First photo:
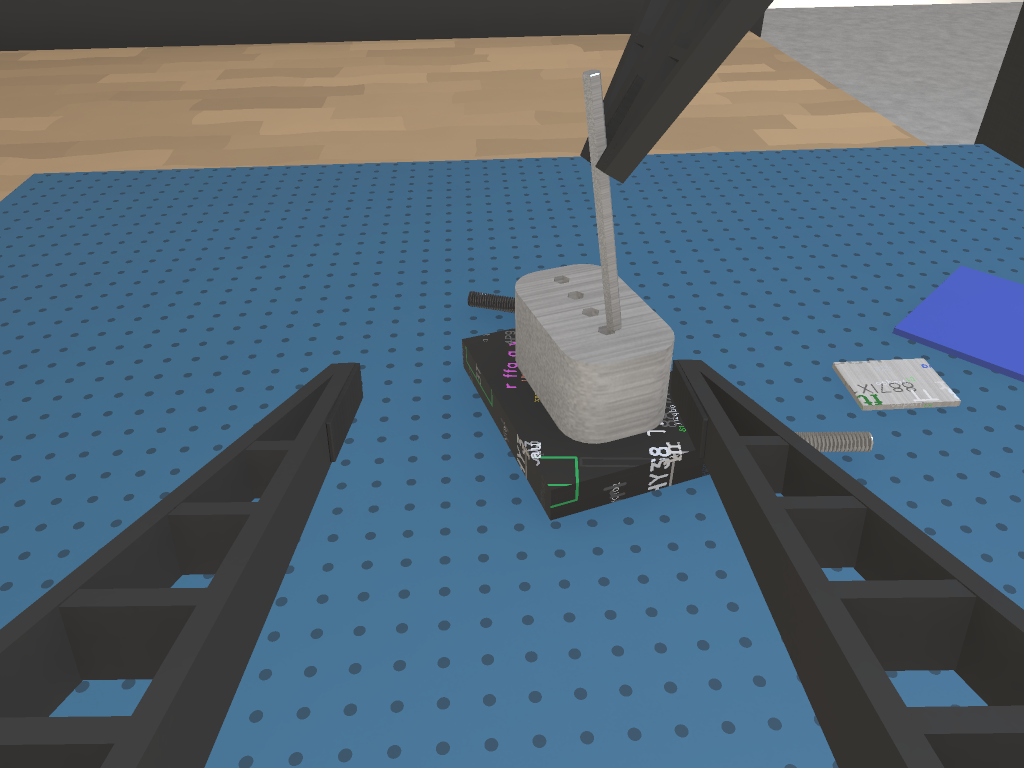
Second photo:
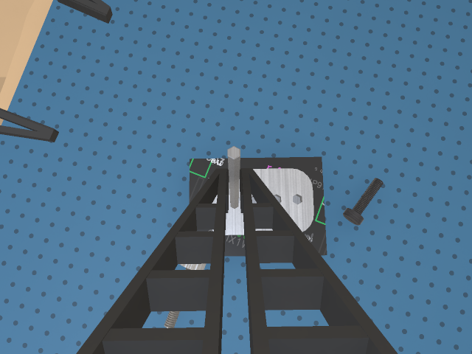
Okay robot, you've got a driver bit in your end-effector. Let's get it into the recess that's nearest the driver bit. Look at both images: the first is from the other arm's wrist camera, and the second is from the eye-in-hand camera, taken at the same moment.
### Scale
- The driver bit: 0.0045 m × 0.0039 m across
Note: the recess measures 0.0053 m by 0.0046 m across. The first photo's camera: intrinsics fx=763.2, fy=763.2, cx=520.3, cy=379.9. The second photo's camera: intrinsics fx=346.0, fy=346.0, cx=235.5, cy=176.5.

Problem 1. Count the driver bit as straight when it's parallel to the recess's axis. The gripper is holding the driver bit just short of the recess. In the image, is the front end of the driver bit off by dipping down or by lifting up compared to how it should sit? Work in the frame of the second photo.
down
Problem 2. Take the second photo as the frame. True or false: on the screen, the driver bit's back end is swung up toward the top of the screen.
True
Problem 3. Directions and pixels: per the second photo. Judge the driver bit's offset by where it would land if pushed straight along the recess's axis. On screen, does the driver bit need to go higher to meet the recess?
Yes
